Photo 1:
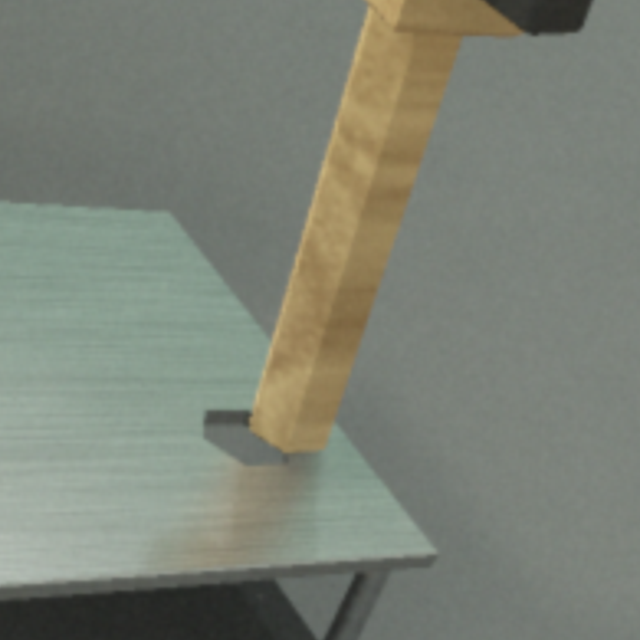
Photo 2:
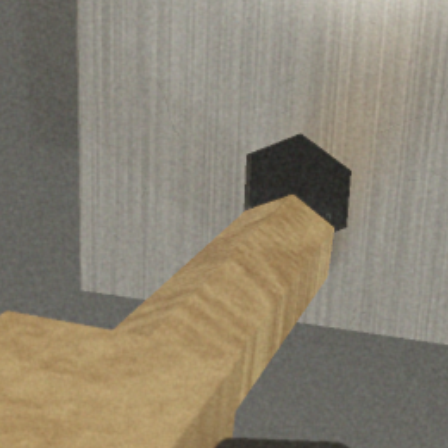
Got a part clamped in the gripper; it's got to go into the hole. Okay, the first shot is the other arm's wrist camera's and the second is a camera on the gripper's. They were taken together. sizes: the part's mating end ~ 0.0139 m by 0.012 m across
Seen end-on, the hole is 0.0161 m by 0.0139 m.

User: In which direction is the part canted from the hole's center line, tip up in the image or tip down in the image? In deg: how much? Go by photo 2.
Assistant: 6 deg down
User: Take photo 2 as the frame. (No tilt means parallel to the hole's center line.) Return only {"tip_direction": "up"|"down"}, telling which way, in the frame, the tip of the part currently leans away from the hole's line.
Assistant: {"tip_direction": "down"}
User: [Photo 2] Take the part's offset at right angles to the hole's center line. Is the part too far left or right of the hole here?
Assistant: left
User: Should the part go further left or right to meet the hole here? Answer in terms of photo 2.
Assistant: right
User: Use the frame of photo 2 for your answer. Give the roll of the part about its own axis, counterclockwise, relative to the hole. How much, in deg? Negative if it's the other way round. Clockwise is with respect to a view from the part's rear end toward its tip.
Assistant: -2
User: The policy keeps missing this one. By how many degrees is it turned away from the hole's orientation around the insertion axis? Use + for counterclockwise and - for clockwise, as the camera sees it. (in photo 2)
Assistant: -2°
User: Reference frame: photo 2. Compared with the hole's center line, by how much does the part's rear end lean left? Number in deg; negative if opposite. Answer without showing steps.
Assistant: -1
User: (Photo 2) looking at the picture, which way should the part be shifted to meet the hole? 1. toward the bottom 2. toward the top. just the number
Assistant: 2
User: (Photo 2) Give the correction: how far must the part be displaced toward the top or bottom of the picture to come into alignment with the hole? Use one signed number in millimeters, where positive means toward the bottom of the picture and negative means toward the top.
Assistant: -6.8 mm
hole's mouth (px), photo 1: (246, 437)
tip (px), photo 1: (287, 431)
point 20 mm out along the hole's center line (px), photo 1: (290, 325)
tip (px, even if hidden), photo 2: (288, 242)
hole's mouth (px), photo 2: (297, 191)
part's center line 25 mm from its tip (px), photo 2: (241, 295)
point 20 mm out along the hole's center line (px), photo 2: (260, 242)
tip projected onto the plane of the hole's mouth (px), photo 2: (290, 239)
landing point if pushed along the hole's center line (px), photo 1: (284, 438)
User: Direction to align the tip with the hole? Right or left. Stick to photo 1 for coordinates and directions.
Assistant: left
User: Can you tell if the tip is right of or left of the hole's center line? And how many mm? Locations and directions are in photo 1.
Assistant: 5.6 mm right
